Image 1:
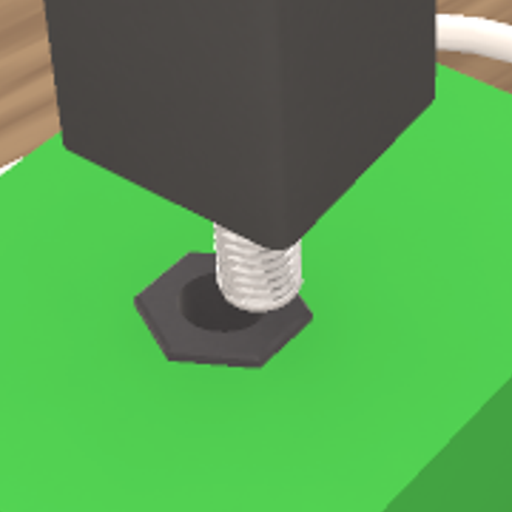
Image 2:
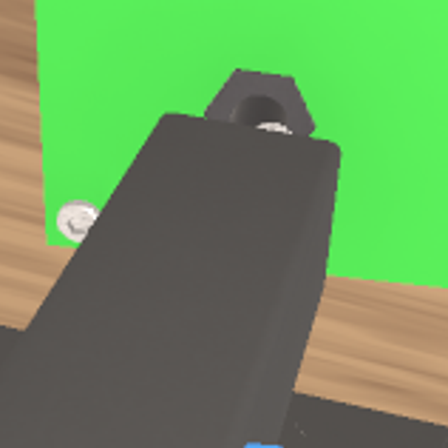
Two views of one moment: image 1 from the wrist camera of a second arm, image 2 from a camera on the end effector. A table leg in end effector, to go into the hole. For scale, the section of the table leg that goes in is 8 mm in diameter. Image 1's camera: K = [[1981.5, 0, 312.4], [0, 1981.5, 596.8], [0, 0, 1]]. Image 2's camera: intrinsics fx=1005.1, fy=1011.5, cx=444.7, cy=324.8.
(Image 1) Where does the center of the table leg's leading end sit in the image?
(260, 282)
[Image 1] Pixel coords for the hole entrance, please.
(223, 301)
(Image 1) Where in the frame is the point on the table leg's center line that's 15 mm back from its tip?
(252, 162)
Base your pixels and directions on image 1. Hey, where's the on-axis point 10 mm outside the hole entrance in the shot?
(223, 216)
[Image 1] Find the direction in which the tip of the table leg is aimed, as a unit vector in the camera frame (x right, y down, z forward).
[0.02, 0.57, 0.82]
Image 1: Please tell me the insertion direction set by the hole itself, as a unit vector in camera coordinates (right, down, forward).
[-0.04, 0.66, 0.75]
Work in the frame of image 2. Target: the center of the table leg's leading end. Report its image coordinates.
(272, 145)
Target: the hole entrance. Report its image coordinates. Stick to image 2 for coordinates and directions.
(259, 122)
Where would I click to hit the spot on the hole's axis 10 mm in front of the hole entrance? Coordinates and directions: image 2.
(255, 150)
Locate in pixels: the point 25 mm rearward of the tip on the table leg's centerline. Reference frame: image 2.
(238, 224)
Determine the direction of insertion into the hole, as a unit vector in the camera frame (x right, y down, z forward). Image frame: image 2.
[-0.08, -0.56, 0.82]
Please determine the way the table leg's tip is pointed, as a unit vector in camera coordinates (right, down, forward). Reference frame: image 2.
[0.04, -0.56, 0.83]
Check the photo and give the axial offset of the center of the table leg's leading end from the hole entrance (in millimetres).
2
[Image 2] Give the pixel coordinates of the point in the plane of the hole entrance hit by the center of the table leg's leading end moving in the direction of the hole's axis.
(273, 140)
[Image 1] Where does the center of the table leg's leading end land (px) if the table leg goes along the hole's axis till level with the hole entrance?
(259, 300)
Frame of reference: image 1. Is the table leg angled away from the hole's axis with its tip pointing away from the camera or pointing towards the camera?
away
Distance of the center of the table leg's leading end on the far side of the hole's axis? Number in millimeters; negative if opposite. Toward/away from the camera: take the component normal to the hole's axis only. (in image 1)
0
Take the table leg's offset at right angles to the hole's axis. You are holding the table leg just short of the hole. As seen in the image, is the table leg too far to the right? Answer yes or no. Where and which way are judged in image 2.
Yes
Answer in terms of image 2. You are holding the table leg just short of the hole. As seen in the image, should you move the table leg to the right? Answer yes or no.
No
